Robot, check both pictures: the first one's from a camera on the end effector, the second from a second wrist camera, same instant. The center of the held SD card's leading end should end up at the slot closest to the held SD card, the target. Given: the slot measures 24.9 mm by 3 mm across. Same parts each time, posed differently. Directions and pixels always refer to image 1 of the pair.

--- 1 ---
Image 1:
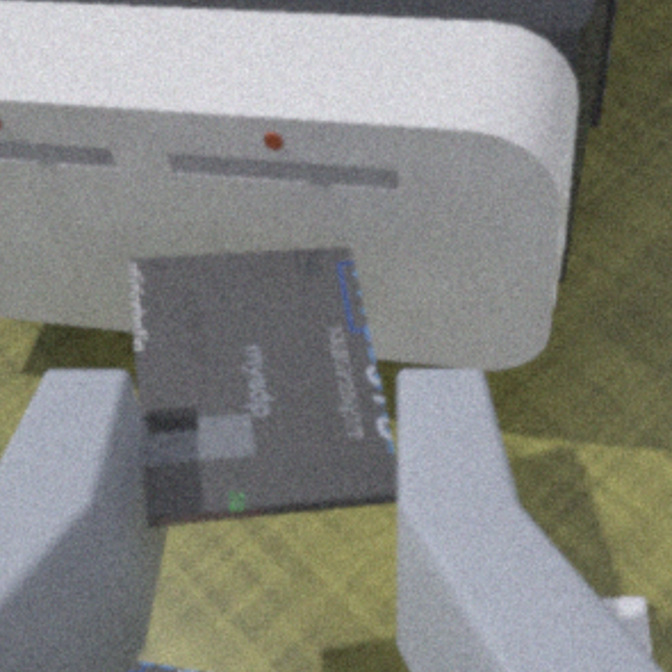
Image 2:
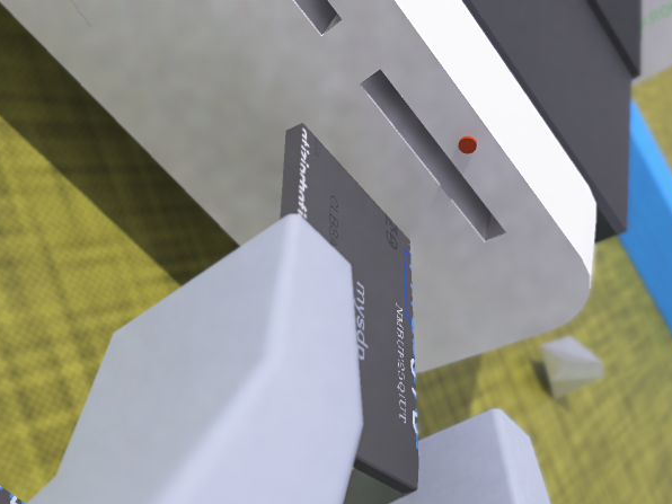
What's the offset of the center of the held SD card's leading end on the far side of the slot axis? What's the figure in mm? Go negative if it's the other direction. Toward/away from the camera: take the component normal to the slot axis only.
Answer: +8.1

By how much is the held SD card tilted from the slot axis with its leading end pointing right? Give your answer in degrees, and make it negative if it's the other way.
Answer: -19

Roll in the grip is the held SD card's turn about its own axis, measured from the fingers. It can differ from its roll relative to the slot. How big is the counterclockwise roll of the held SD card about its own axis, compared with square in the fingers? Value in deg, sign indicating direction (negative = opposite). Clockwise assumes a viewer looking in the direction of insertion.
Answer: -7

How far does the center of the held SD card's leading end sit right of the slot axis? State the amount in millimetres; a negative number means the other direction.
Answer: -1.2

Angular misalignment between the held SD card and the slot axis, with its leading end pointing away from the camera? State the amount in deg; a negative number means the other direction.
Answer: +10
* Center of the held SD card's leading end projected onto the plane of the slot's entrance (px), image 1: (256, 216)
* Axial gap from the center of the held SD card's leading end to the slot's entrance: 6.0 mm

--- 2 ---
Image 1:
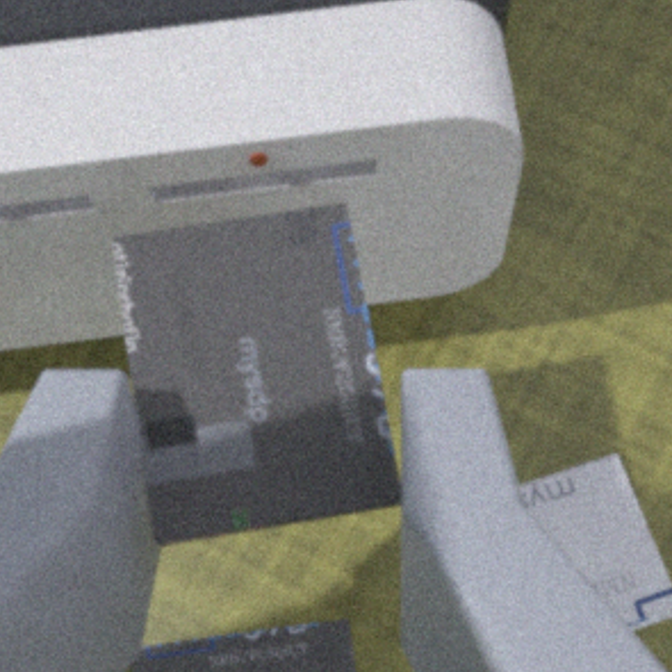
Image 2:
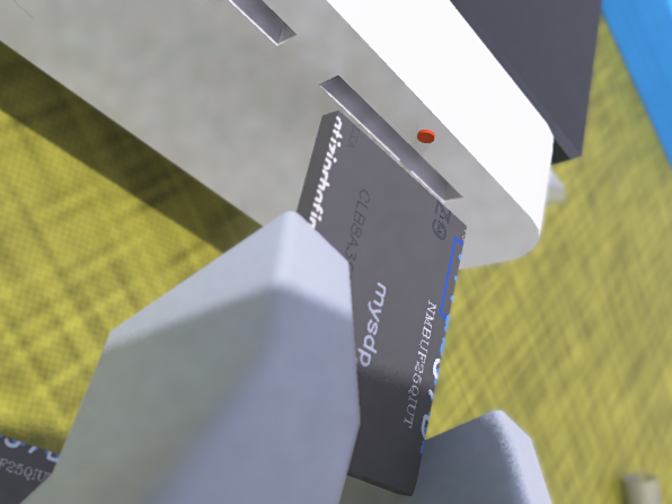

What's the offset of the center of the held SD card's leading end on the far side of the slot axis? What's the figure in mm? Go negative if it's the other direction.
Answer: -5.0

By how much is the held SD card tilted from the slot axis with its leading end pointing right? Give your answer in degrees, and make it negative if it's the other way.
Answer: -3

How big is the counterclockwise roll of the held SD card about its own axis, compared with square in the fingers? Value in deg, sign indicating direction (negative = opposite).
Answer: -3

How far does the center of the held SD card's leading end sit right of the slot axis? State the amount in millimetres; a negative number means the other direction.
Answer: -3.9

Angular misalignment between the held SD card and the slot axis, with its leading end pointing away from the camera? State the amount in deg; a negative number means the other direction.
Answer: -2
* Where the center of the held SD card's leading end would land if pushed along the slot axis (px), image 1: (224, 156)
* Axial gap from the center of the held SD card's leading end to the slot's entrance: 8.0 mm

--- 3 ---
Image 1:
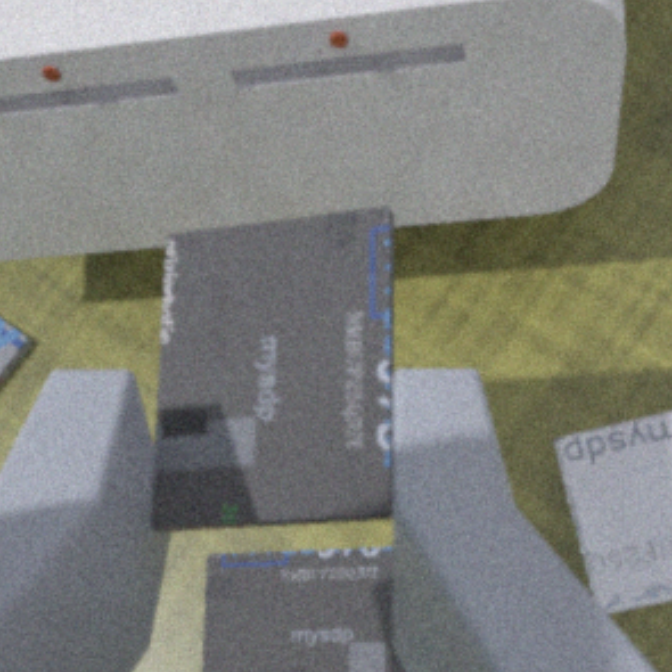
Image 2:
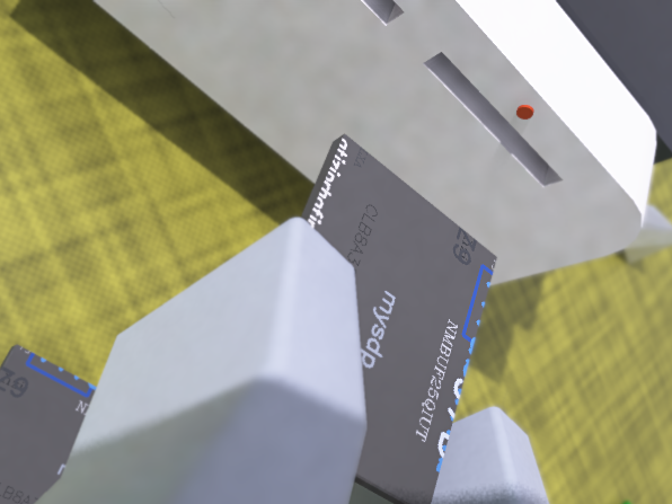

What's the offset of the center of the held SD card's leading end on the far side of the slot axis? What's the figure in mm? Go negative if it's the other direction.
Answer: +2.3

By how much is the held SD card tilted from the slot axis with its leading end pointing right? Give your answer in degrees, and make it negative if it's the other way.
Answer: 0

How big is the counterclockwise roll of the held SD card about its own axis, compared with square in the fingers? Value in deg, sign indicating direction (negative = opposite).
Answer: +12

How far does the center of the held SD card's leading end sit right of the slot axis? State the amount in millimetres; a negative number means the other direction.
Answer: -6.8

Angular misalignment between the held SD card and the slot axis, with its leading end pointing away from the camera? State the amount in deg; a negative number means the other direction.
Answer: 0
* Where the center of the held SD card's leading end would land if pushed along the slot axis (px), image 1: (283, 78)
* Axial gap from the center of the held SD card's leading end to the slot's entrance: 17.6 mm

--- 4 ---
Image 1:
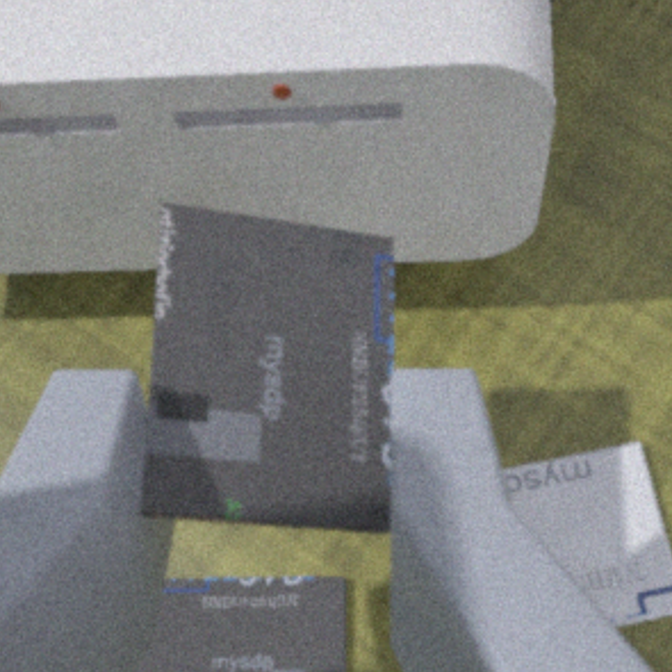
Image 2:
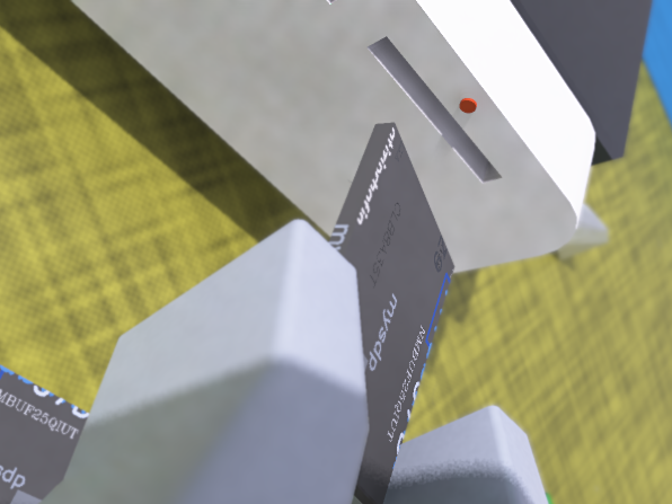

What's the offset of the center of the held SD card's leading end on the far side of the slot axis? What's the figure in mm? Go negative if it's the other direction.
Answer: -1.8

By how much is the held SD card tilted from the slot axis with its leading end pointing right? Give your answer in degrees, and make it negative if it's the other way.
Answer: 0

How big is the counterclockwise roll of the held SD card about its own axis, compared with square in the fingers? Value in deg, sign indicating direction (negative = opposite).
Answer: -17

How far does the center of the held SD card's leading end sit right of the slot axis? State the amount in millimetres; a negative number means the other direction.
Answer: -0.5

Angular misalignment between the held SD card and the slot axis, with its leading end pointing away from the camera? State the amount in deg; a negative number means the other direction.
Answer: 0
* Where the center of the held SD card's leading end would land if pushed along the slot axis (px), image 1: (283, 105)
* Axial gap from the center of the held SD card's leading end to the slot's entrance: 14.2 mm

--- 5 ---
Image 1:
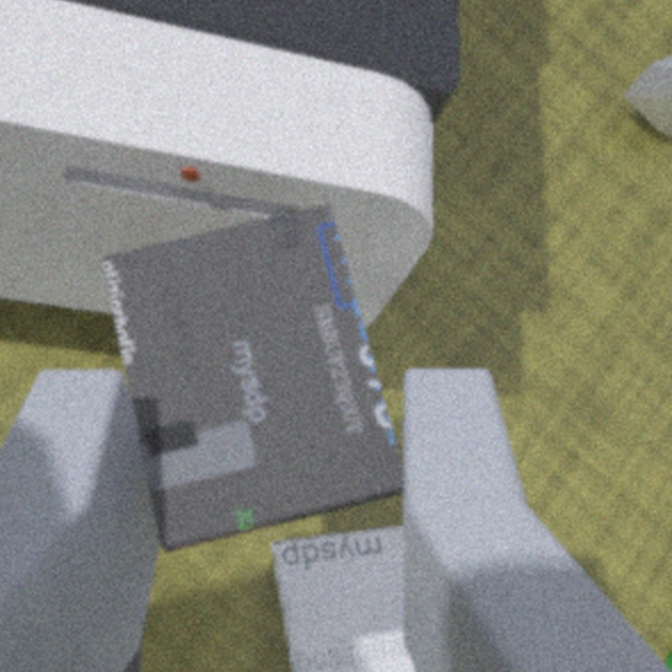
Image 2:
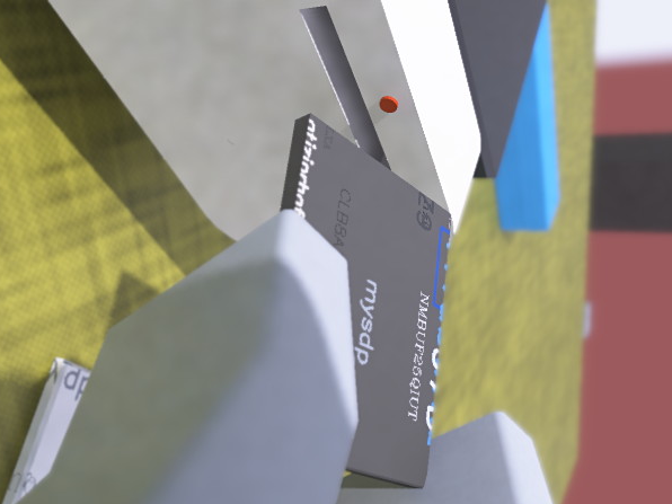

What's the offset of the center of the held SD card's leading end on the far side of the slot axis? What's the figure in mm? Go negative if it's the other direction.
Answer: -4.0

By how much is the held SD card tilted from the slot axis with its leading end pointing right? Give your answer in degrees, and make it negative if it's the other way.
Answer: -14

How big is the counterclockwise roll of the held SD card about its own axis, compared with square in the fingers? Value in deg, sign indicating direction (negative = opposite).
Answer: 0

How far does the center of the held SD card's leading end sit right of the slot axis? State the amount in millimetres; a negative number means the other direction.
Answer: +3.7

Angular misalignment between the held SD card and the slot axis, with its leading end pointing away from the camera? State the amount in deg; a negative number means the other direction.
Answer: +5
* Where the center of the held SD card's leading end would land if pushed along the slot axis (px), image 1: (220, 178)
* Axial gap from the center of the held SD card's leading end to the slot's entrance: 6.6 mm
